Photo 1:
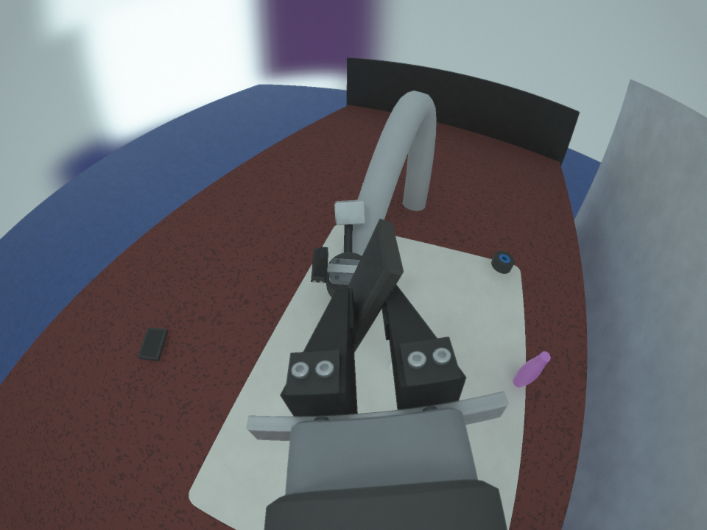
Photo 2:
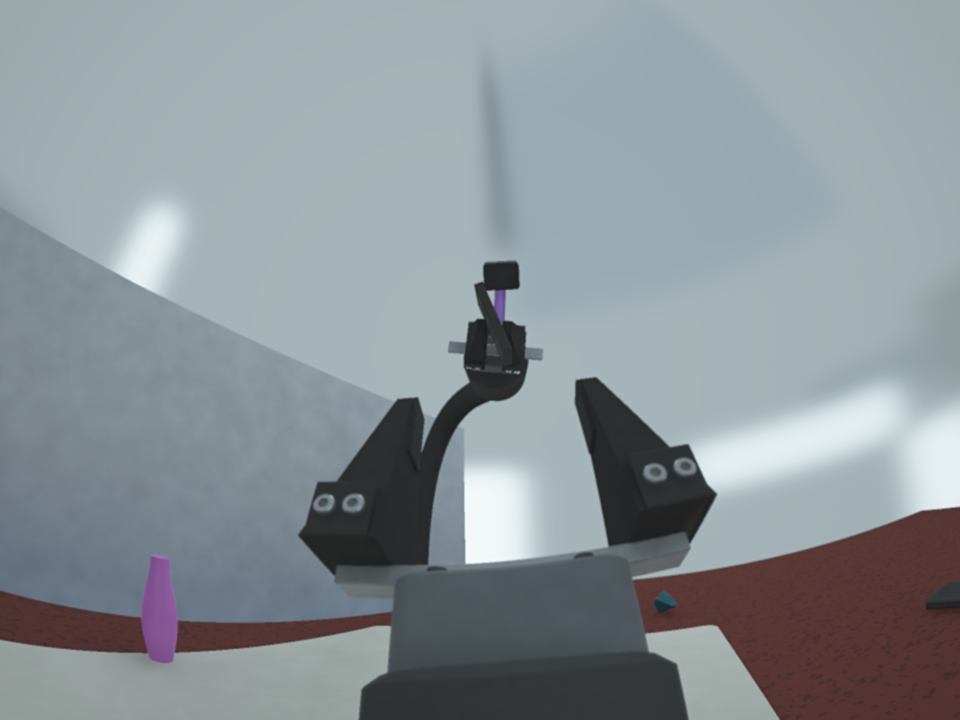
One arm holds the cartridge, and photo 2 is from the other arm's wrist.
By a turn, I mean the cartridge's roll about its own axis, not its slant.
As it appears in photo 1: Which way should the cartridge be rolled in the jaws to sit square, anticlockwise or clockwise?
anticlockwise

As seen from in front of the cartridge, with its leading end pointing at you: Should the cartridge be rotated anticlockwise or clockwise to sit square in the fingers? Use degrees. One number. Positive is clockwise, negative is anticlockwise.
27
